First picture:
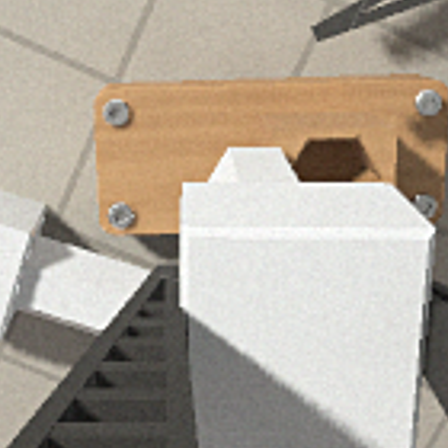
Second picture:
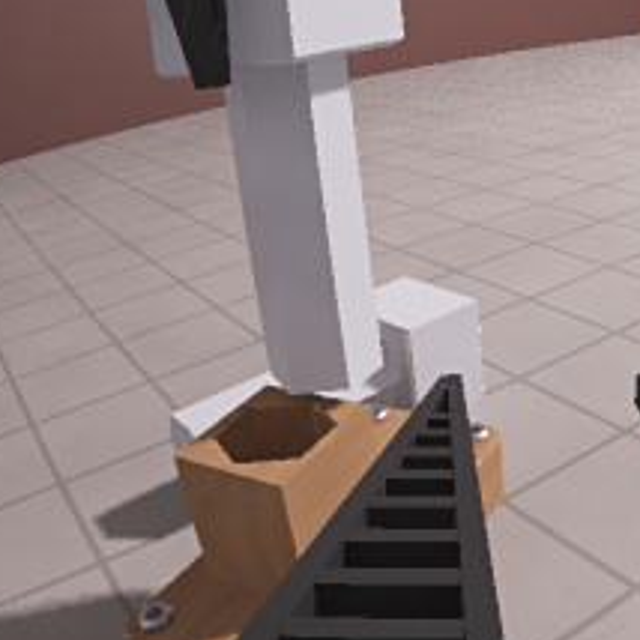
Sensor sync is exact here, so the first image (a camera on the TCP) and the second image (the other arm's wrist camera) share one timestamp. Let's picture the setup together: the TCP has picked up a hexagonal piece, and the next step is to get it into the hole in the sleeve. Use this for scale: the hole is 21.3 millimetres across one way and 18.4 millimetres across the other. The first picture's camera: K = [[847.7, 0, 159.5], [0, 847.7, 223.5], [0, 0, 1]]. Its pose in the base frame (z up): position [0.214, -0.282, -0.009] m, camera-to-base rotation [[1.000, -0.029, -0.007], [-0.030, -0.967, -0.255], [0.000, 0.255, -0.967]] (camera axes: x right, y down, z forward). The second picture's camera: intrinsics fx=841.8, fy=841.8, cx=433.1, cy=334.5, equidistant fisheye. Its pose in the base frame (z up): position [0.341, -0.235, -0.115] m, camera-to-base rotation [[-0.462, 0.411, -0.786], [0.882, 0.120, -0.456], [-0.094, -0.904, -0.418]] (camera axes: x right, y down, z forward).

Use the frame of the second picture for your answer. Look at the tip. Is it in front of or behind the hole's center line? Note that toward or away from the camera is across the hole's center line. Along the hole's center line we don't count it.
behind
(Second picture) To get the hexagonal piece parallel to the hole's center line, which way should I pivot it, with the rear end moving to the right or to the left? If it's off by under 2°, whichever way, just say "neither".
neither
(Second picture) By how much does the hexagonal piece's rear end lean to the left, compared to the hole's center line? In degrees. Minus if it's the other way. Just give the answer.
-1
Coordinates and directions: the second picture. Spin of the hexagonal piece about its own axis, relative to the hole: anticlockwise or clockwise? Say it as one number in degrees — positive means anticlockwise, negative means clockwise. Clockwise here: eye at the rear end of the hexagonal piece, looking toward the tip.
-2
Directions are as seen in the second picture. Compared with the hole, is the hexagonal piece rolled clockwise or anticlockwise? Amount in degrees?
clockwise, 2°
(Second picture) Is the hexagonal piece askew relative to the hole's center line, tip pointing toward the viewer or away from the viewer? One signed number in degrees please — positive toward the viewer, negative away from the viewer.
2
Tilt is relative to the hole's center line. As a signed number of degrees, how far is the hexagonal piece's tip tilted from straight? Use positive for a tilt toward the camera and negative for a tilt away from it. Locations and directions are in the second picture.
+2°
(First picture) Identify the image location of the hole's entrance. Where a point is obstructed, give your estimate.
[333, 183]
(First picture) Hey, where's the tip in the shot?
[252, 189]
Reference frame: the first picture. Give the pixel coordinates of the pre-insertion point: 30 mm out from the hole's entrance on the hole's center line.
[366, 218]
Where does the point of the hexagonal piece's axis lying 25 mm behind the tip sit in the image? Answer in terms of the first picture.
[263, 221]
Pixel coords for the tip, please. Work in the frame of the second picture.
[326, 370]
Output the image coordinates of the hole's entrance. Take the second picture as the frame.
[272, 429]
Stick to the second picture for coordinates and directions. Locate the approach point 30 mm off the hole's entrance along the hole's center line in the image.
[239, 262]
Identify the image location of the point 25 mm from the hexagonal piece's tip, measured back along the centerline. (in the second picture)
[306, 238]
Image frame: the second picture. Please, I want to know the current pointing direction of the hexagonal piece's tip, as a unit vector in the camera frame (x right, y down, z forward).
[0.09, 0.92, 0.38]
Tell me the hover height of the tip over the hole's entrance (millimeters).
3 mm
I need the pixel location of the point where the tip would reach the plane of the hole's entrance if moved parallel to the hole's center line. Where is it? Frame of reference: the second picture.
[328, 383]
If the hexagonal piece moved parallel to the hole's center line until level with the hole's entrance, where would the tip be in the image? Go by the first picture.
[251, 186]
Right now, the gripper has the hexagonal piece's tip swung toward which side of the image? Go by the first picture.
Right
